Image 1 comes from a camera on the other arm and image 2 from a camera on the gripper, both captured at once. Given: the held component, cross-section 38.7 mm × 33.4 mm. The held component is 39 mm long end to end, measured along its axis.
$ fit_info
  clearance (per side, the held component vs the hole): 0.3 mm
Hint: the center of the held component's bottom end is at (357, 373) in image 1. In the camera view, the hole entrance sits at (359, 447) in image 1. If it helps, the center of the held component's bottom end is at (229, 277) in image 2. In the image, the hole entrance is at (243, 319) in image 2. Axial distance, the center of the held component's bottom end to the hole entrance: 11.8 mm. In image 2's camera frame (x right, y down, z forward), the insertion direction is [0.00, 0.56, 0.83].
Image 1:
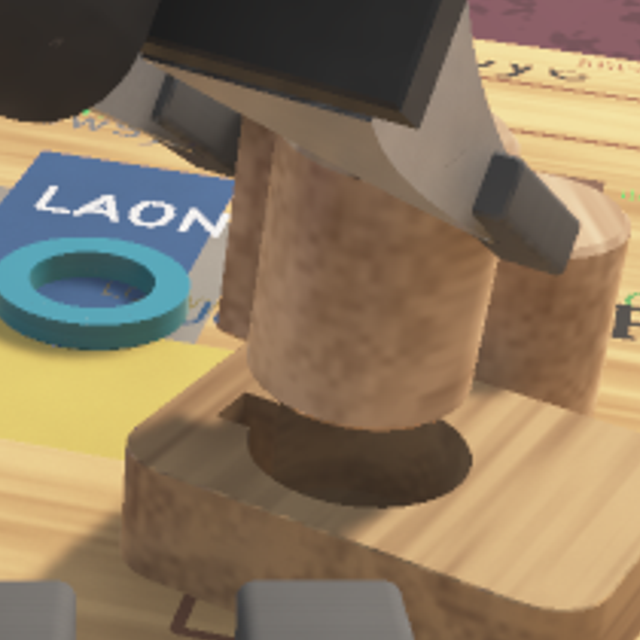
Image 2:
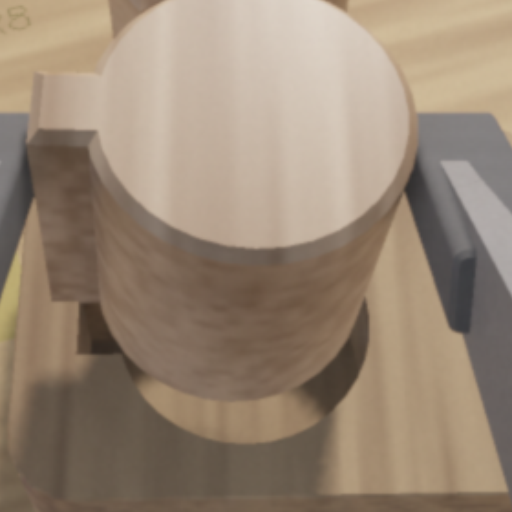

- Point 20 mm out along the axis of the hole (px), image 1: (374, 329)
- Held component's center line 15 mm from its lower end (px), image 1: (372, 284)
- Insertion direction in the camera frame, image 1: [-0.06, 0.82, 0.57]
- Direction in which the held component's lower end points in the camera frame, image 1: [-0.09, 0.79, 0.60]
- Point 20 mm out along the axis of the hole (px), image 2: (246, 250)
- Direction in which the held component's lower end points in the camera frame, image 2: [-0.05, 0.54, 0.84]
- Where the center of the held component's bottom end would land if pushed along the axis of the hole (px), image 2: (228, 316)
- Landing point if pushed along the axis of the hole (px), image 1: (348, 442)
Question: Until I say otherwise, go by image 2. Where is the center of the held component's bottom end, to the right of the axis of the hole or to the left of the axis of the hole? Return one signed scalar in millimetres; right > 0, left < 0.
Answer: -2.0
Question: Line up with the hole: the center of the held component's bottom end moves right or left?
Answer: Right
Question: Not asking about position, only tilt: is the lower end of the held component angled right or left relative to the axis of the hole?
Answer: Left
